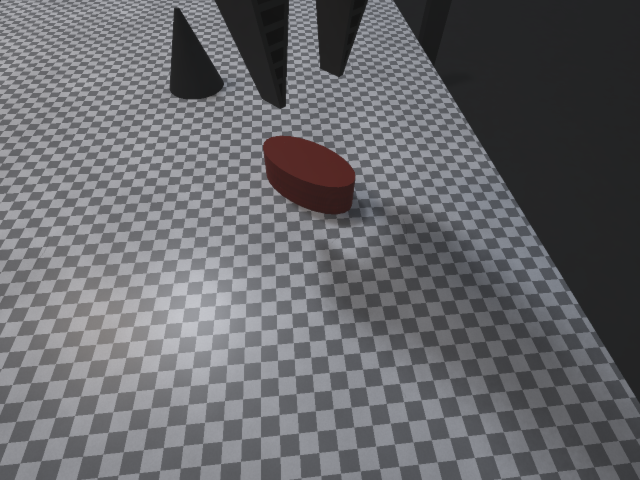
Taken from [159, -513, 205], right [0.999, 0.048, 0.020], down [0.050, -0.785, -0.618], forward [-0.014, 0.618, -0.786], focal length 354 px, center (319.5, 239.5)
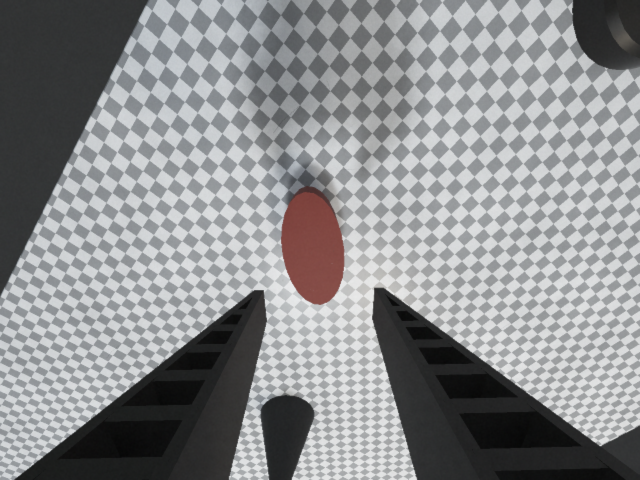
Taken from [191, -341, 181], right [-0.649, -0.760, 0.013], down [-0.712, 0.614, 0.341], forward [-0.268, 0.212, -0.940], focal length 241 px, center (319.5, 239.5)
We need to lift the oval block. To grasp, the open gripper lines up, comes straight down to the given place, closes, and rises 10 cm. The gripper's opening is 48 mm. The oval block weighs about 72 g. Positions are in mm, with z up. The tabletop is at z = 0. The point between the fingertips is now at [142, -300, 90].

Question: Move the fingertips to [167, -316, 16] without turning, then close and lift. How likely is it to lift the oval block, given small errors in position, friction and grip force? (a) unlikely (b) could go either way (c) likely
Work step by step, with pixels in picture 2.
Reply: Open fingertips: [277, 205] and [346, 204]
Their height above the table: 16 mm
Way in: clear.
The fingers overlap it by 13 mm from their tips.
Width at the pads: 35 mm
Once gripped, the pads press on it about 15° from head-on.
Weight: about 72 g
Center of mass: [313, 245], 30 mm horizontally from the middle of where it's gripped
The pads can hold that.
Answer: c
